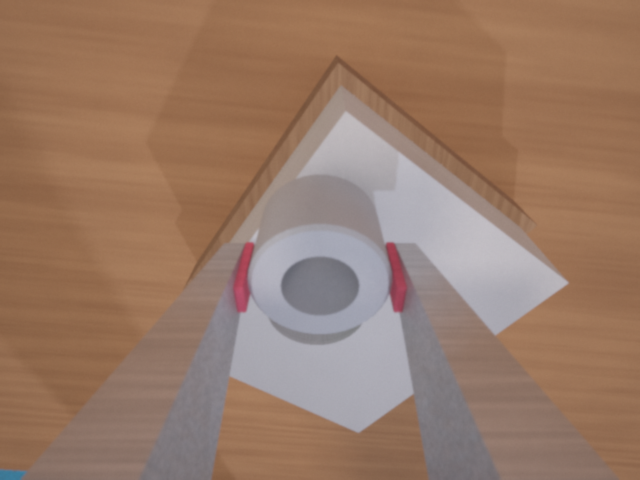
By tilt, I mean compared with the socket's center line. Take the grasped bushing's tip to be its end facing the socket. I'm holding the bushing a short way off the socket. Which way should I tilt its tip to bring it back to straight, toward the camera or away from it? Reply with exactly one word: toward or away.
away
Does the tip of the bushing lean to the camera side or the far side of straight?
It leans to the camera side, by 2°.
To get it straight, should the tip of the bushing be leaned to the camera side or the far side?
Lean it 2° to the far side.
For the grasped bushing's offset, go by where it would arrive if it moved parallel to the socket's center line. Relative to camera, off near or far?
Near
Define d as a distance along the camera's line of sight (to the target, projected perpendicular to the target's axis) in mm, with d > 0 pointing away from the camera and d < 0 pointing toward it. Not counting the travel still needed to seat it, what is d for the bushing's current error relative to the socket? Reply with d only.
-30
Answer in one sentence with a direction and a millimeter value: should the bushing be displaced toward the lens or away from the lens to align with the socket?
It should be displaced 30 mm away from the lens.
